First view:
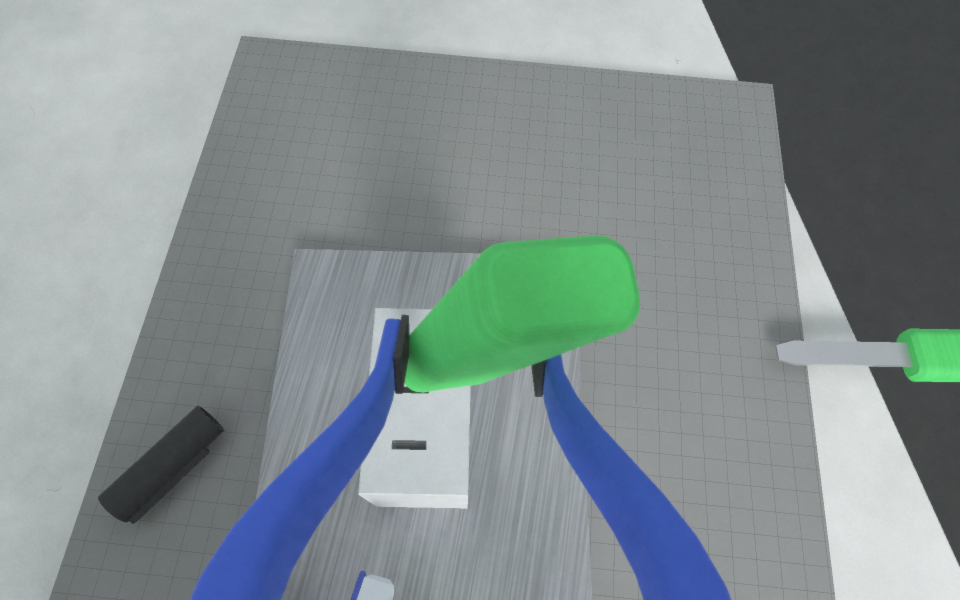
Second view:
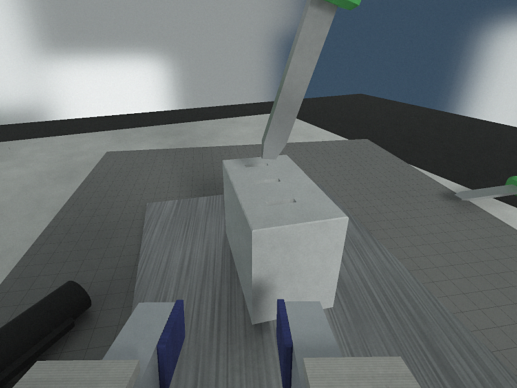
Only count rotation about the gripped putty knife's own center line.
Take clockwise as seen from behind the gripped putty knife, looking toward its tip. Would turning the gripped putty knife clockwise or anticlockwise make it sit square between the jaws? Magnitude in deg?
Clockwise, 10.5°

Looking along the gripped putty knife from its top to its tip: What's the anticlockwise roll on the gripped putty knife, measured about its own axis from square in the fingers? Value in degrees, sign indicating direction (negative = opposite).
10.5

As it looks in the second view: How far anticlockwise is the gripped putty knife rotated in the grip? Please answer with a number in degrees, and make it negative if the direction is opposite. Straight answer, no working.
10.5
